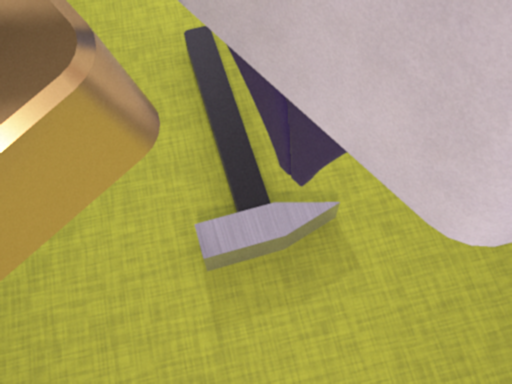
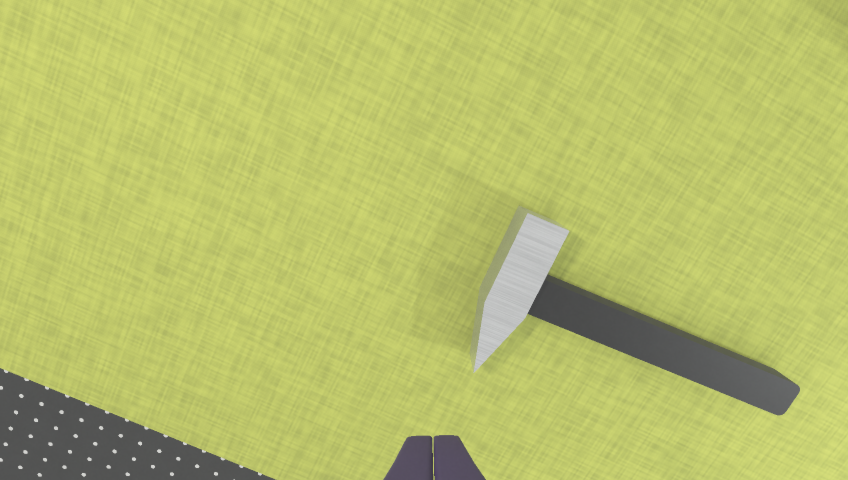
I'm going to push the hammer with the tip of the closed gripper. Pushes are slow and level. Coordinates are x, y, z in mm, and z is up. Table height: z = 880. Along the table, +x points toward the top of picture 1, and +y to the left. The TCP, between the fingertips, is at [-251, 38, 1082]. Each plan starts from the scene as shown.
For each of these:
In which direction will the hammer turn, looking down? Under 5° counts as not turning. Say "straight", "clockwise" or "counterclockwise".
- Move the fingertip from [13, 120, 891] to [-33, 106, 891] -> straight
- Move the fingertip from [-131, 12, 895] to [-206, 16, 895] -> clockwise
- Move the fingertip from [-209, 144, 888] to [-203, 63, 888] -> counterclockwise
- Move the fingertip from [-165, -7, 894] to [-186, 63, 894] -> straight
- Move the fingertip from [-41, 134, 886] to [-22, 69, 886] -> clockwise
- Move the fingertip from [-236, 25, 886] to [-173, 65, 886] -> straight
